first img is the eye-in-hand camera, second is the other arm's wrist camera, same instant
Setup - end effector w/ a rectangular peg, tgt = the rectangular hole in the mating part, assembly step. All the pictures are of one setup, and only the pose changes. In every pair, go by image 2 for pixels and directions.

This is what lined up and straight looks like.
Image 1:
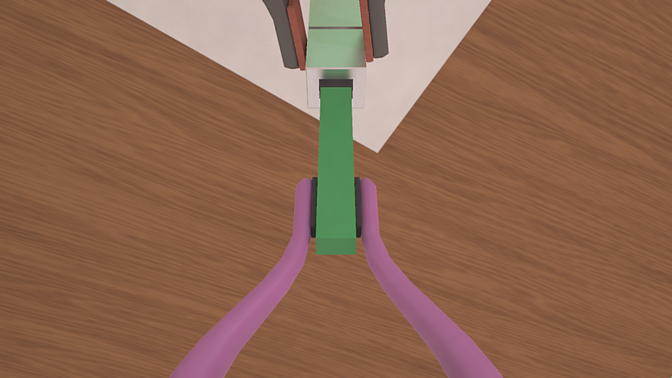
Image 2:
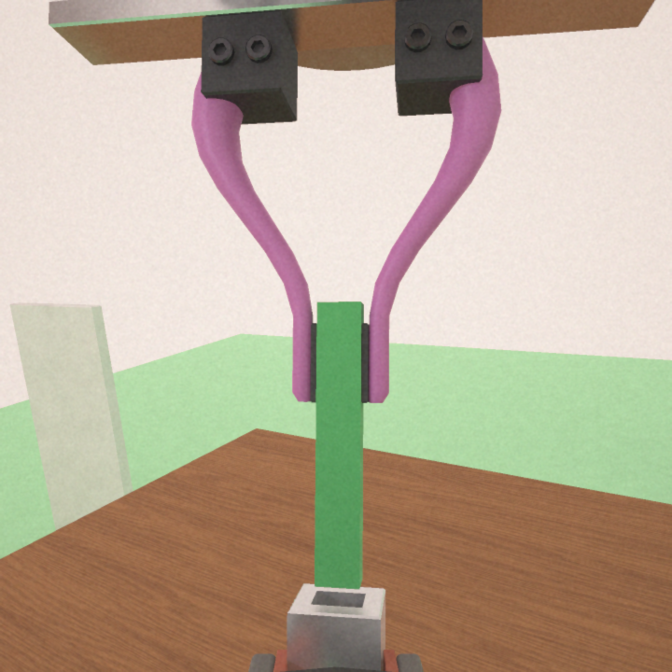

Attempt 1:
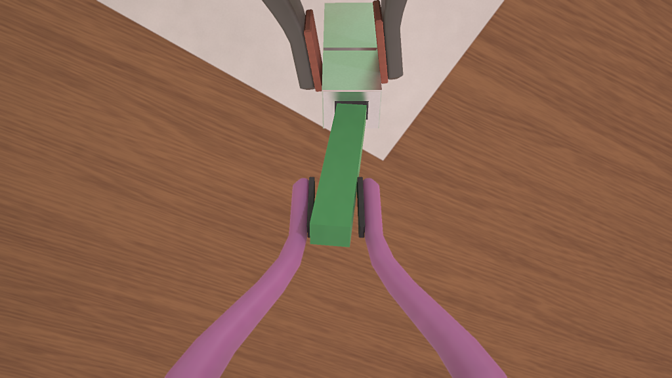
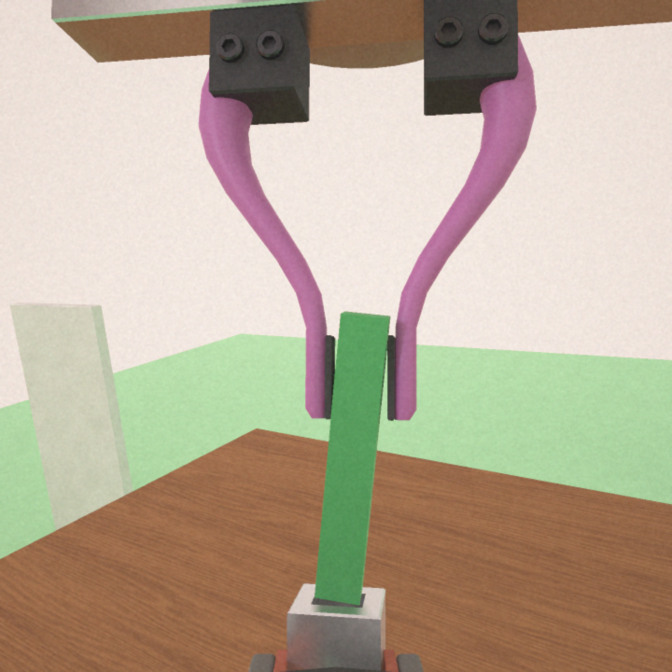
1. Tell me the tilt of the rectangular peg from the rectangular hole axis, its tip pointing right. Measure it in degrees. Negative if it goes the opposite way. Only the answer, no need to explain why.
-5
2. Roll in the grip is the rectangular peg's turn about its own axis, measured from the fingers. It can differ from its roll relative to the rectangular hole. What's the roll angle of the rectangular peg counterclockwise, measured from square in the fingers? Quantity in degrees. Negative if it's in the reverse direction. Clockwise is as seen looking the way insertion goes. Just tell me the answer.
-1
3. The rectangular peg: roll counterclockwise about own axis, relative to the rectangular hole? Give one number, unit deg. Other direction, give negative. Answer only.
0
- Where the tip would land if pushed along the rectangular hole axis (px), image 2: [338, 598]

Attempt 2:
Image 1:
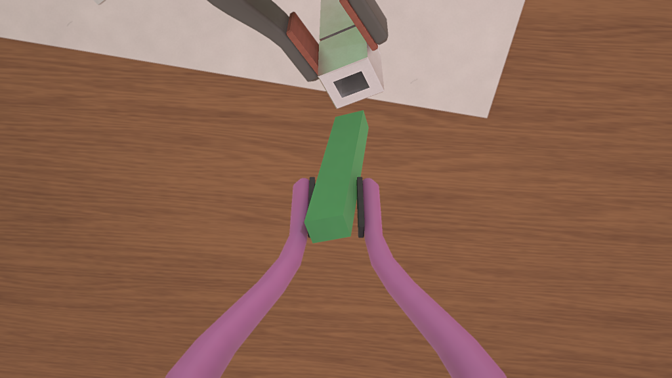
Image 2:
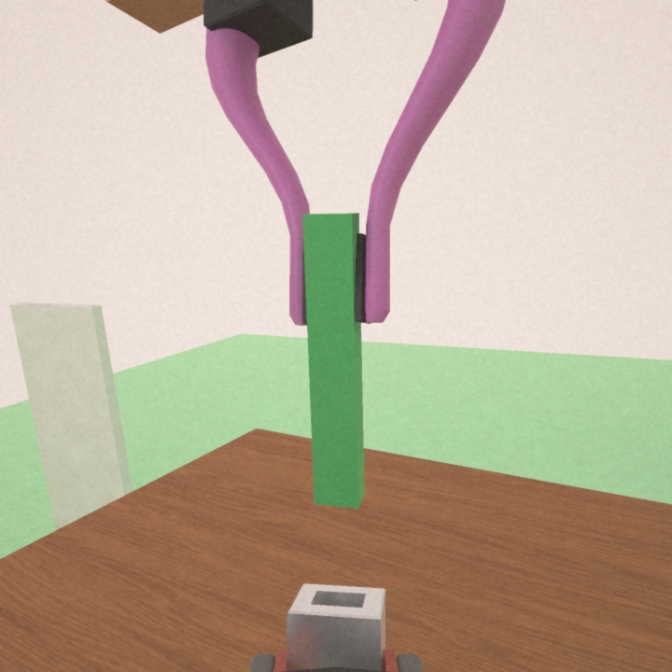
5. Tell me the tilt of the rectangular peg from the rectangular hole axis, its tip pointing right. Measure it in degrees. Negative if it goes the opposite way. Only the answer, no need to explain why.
2
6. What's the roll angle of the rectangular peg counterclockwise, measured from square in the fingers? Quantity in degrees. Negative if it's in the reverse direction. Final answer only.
17
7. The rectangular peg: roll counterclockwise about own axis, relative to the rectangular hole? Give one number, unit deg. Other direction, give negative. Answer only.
-7
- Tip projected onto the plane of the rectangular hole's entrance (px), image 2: [339, 599]
